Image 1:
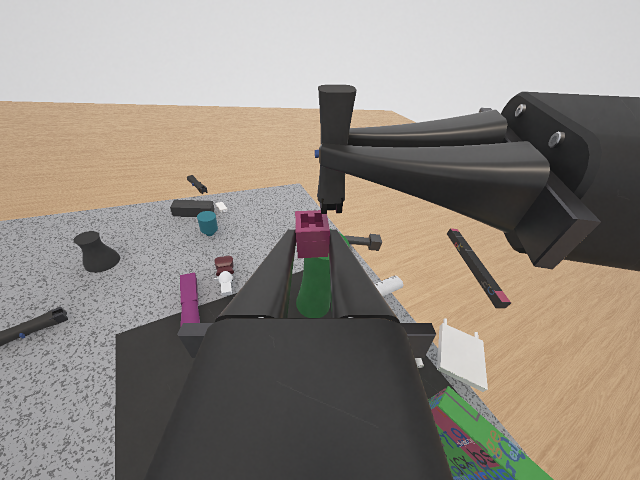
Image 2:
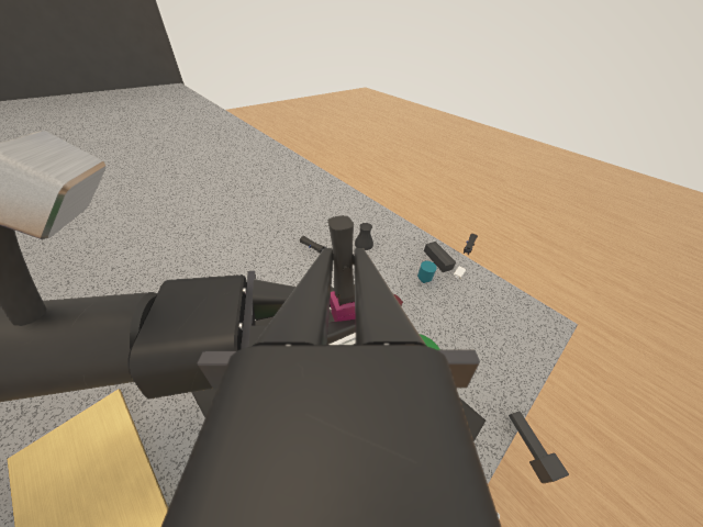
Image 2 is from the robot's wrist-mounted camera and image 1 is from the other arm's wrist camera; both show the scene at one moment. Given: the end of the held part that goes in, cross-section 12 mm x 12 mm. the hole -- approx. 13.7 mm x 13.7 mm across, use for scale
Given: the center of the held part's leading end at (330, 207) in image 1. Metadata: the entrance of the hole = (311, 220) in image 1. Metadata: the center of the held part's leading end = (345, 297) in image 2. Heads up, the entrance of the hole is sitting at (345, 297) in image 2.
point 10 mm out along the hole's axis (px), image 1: (311, 207)
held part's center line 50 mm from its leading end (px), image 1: (335, 115)
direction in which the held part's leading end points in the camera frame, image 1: [-0.02, 0.71, 0.70]
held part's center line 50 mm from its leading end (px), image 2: (341, 238)
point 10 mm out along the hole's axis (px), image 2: (345, 288)
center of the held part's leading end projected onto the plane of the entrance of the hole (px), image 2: (345, 308)
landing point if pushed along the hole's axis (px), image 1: (329, 222)
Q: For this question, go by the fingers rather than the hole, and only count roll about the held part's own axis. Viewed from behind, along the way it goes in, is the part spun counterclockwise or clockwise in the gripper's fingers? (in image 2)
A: counterclockwise
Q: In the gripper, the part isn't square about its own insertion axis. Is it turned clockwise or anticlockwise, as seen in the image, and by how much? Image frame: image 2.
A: anticlockwise, 19°
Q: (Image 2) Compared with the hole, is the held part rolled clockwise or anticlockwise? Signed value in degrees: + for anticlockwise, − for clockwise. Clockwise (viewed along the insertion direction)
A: 0
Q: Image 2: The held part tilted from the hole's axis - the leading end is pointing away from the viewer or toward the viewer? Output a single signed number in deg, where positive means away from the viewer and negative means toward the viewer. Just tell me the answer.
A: 0
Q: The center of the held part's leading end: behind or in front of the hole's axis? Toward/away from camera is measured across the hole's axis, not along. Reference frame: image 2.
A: in front
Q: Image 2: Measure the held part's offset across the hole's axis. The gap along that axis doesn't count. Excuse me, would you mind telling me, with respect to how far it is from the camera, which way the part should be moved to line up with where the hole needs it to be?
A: Farther from the camera
